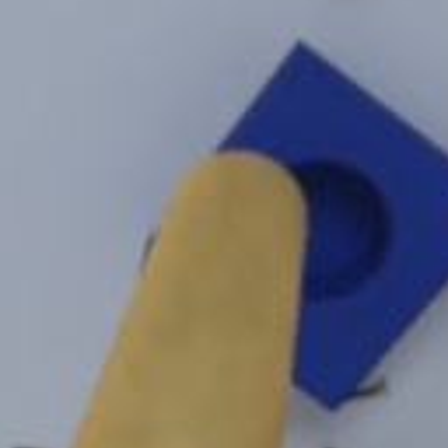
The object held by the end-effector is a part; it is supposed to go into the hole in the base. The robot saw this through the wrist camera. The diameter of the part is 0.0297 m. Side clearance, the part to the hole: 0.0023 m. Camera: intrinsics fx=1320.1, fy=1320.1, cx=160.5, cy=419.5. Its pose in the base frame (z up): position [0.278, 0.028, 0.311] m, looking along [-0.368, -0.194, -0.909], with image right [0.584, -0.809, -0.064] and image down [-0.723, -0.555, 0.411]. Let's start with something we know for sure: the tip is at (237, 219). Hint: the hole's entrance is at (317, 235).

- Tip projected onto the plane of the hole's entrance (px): (238, 187)

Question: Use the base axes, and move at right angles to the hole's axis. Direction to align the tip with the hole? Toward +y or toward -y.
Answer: -y

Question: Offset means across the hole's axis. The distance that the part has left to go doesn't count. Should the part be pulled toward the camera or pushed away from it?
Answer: pushed

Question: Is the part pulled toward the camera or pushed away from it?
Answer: pulled

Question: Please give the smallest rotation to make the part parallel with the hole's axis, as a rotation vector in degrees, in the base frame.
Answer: [1, 5, 0]
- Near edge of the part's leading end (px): (231, 151)
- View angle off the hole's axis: 17 degrees
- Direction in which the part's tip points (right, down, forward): [0.13, -0.46, 0.88]

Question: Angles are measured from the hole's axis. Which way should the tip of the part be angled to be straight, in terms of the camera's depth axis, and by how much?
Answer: Away from the camera, 3°

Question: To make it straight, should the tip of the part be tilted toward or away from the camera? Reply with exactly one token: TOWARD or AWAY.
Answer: AWAY

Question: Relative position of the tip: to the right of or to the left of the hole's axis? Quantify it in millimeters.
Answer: 17.6 mm left
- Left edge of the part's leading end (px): (168, 222)
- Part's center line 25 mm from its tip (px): (226, 261)

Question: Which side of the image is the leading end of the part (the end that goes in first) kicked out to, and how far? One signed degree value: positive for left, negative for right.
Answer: -4°

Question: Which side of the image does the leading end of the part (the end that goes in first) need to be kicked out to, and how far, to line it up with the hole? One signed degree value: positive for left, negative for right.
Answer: 4°
